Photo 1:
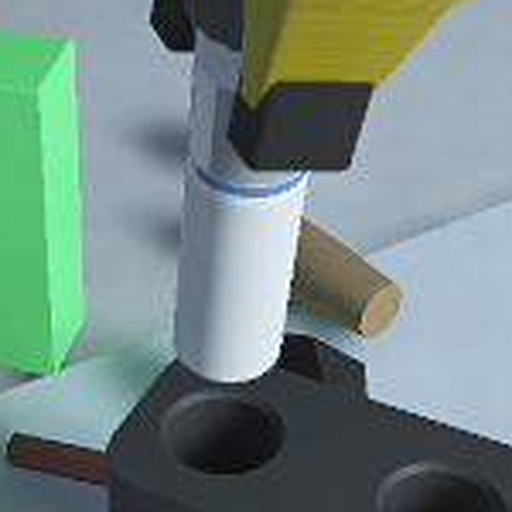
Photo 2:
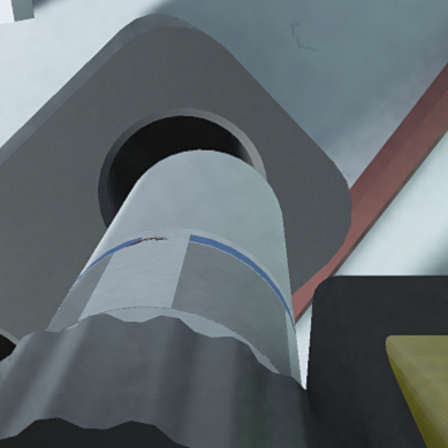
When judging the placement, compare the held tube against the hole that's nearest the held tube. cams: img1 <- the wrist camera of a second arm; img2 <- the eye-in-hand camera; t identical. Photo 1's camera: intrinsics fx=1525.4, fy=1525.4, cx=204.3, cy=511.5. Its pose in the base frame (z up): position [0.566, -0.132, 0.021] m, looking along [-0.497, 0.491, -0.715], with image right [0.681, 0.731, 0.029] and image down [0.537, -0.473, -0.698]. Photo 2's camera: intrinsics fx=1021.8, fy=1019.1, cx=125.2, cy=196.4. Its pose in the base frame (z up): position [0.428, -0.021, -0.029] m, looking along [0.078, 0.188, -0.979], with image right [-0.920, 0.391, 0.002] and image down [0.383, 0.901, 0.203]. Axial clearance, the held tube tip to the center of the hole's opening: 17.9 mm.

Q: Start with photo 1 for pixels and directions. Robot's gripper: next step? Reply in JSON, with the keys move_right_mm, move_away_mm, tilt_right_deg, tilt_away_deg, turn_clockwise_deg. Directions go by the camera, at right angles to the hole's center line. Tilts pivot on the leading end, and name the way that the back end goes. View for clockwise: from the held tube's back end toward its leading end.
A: {"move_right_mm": 0.1, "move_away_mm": -1.2, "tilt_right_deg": -3, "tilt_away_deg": 7, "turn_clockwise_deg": 0}
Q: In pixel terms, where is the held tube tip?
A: (225,346)
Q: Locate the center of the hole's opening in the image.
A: (222,431)
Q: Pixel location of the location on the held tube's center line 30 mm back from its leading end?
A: (242,206)
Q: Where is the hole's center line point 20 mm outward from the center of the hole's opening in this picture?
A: (227,340)
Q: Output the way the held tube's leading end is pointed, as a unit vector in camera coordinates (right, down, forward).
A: [-0.07, 0.61, 0.79]
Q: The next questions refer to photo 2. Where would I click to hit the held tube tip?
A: (202,227)
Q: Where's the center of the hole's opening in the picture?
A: (182,192)
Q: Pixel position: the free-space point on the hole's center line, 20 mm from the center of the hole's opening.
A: (193,228)
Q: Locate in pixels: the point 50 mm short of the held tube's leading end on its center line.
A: (161,410)
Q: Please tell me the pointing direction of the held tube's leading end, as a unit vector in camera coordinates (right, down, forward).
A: [0.12, -0.20, 0.97]
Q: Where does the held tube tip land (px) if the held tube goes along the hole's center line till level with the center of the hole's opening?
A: (191,194)
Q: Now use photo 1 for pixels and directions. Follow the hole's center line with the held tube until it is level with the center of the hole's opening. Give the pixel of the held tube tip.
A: (221,426)
